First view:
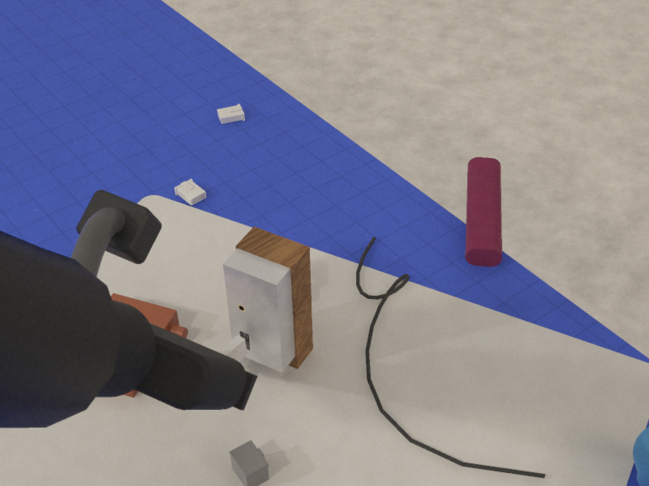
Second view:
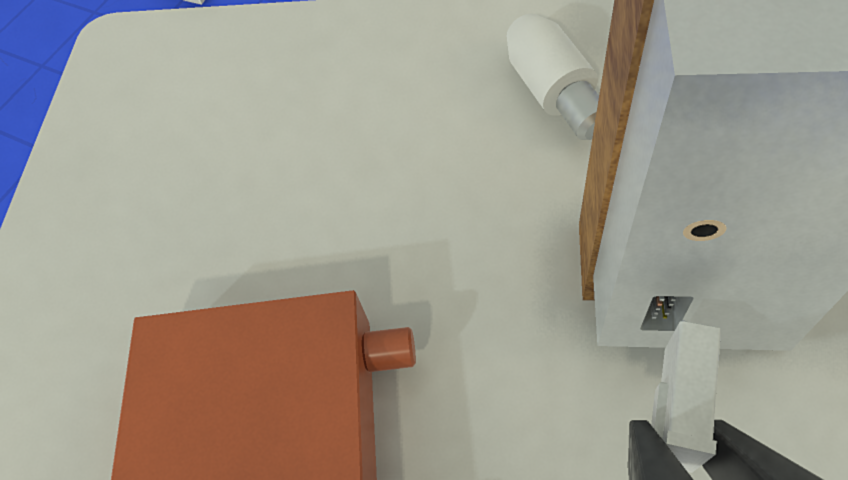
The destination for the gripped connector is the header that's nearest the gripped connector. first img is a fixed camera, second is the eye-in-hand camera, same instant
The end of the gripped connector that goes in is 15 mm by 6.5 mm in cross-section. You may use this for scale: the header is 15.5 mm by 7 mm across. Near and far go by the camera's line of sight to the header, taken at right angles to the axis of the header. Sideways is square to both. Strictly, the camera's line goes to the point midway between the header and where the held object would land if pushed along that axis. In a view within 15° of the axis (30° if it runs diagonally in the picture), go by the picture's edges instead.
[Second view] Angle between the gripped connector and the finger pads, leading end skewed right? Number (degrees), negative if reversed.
14
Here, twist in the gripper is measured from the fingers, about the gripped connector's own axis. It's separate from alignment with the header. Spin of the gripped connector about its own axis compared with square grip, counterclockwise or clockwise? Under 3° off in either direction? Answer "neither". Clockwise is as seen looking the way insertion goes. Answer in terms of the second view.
Counterclockwise
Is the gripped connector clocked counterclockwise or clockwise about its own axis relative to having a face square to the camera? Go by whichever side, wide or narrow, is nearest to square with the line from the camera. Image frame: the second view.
Clockwise
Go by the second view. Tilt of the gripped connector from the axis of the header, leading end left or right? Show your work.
Leading end at [691, 338]
20 mm back along its center line: [680, 453]
If it were straight, that would be at [706, 456]
The difference has a component of 26.1 px left
At about 6.65 px/mm, that's 26.1 / 6.65 = 3.9 mm
Its tail end leans asin(3.9 / 20) = 11° that way, so its leading end points right
Answer: Right
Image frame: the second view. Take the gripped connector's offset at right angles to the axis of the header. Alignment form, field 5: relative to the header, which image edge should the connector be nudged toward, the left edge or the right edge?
Left edge
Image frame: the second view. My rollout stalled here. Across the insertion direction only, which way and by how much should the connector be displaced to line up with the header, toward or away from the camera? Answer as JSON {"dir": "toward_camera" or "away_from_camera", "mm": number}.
{"dir": "away_from_camera", "mm": 3.4}
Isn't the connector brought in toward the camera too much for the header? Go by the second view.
Yes
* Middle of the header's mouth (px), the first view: [244, 340]
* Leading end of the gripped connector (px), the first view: [242, 344]
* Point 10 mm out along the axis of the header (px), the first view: [236, 351]
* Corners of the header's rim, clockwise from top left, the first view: [239, 330], [248, 334], [250, 350], [241, 346]
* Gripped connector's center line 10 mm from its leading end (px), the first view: [231, 354]
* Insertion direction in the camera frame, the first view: [0.49, -0.59, 0.64]
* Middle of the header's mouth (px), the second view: [665, 314]
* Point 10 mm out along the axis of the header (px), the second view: [671, 366]
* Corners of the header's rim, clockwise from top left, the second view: [653, 295], [694, 296], [676, 331], [639, 330]
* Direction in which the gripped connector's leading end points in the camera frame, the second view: [0.25, -0.87, 0.42]
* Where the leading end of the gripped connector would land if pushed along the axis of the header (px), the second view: [687, 304]
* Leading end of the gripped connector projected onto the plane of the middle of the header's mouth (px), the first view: [248, 337]
